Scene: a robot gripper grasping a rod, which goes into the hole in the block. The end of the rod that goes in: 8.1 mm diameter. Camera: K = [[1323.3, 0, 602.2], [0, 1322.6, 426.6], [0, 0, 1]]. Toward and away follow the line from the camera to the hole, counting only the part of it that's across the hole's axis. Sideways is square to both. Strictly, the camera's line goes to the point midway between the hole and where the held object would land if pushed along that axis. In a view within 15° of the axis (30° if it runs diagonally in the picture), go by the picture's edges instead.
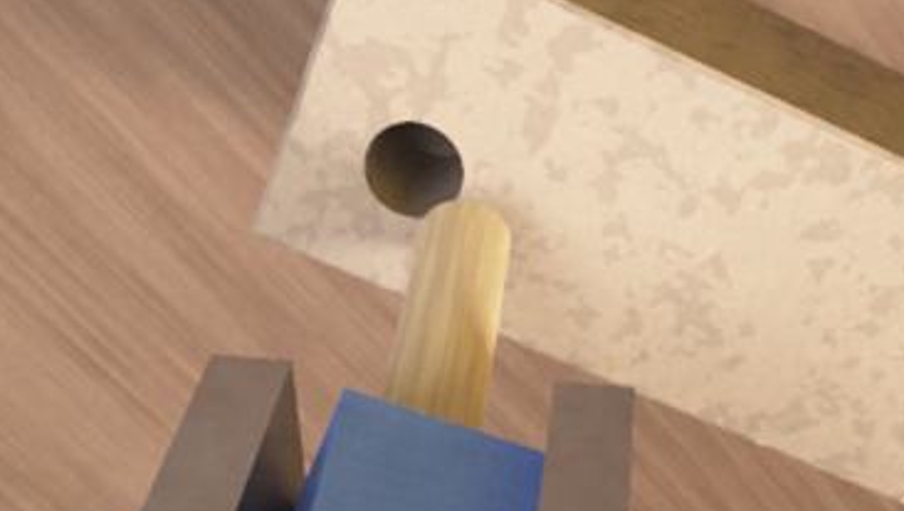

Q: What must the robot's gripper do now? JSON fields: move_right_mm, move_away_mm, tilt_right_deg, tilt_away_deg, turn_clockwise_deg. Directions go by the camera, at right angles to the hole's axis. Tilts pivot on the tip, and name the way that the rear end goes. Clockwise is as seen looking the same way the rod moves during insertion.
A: {"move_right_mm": -6.3, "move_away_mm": -1.9, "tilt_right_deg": -6, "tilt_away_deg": -15, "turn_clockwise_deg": 0}
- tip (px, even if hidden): (466, 229)
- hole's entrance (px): (413, 170)
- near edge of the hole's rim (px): (431, 125)
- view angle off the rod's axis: 39°
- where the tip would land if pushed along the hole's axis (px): (471, 216)
